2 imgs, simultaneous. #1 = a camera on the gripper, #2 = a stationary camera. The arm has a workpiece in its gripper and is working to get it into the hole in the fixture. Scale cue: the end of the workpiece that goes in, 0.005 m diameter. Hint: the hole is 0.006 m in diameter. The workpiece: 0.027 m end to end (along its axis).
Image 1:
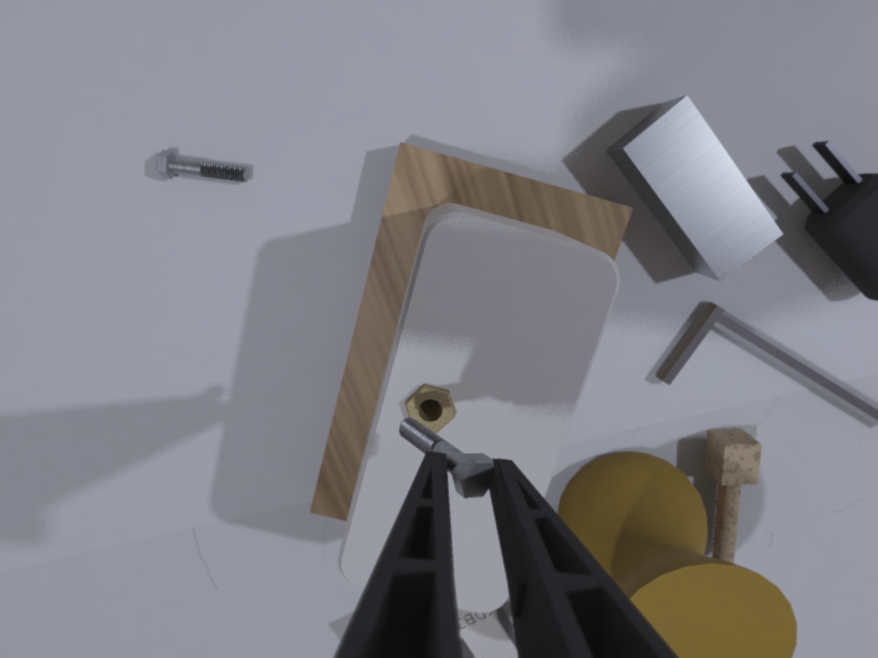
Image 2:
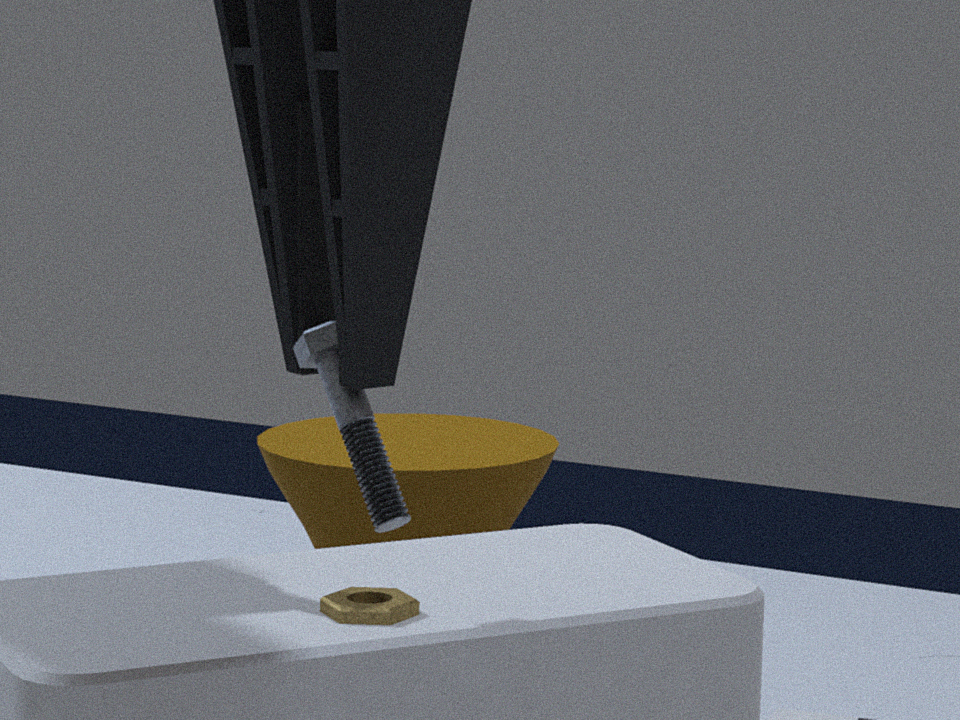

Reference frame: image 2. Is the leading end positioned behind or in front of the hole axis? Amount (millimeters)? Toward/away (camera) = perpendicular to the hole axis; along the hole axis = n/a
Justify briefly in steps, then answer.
Image 2: leading end at (393, 525), hole at (369, 597)
Image 1: leading end at (407, 427), hole at (430, 410)
Let g be the gap along the axis, d the offset away from image 2's camera, and s the offset to the right in image 2
s ≈ 2.9 mm
In image 2 it looks 9.1 mm out along the axis: 0.97 g + 0.26 d = 9.1
In image 1 it looks -5.2 mm across the axis (right is positive): 0.77 d - 0.64 s = -5.2
Solving: g = 10.5 mm, d = -4.3 mm
Answer: 4.3 mm in front

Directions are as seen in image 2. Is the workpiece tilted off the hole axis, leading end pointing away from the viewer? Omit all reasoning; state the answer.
no
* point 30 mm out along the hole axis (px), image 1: (430, 472)
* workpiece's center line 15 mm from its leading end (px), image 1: (444, 453)
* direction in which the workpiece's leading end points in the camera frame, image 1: [-0.54, -0.21, 0.81]
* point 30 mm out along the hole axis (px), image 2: (372, 367)
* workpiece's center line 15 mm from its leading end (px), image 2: (354, 417)
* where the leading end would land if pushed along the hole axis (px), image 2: (392, 606)
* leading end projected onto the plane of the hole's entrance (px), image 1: (409, 408)
